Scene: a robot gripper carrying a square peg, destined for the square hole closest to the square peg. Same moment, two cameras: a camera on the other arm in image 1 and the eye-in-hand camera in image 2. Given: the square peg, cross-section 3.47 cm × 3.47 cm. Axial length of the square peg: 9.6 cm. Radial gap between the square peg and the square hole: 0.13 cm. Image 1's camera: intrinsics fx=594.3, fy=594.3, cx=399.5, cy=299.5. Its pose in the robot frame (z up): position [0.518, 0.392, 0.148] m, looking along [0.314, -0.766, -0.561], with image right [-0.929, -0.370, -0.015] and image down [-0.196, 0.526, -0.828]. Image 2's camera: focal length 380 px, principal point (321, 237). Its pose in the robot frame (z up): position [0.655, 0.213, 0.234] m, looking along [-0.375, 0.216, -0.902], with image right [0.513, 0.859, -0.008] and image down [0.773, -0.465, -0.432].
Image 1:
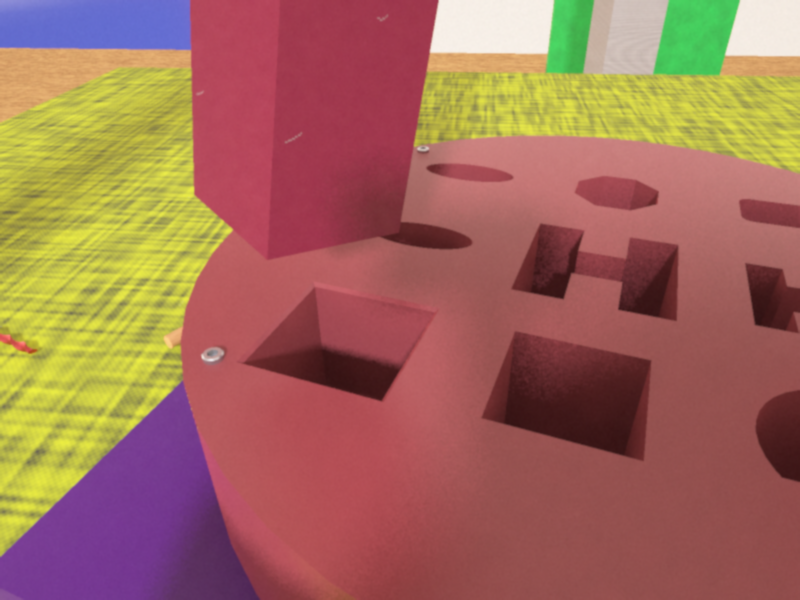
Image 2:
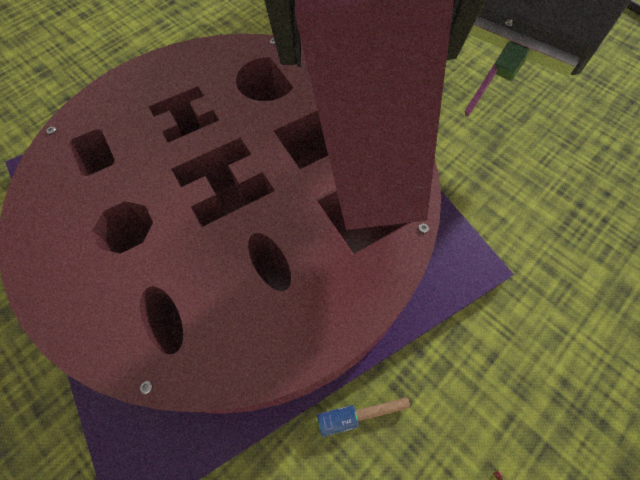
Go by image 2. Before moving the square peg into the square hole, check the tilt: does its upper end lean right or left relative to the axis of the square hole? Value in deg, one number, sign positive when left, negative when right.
+10
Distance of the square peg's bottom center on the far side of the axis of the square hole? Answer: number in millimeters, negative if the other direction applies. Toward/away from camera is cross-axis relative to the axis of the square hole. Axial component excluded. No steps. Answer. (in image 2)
-8.0
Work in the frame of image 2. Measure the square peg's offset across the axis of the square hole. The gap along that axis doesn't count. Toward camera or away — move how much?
8.0 mm away from the camera.
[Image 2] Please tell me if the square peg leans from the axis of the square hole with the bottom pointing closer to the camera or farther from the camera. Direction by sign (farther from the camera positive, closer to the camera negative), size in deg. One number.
-1
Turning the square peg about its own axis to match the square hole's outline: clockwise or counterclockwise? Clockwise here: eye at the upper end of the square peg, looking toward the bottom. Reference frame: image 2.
counterclockwise
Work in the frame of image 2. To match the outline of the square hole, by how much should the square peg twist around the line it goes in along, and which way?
Anticlockwise, 29°.
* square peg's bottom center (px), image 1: (296, 213)
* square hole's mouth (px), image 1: (343, 333)
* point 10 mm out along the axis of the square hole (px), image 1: (341, 301)
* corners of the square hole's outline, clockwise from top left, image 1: (314, 283), (435, 309), (381, 398), (241, 360)
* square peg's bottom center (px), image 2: (381, 192)
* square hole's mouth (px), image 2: (364, 209)
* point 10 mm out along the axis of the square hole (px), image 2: (365, 200)
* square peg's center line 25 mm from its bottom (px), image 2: (379, 156)
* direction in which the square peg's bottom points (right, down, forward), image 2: [0.17, 0.48, 0.86]
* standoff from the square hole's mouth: 32.0 mm
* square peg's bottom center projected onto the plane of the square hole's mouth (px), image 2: (373, 225)
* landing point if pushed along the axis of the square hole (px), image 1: (310, 323)
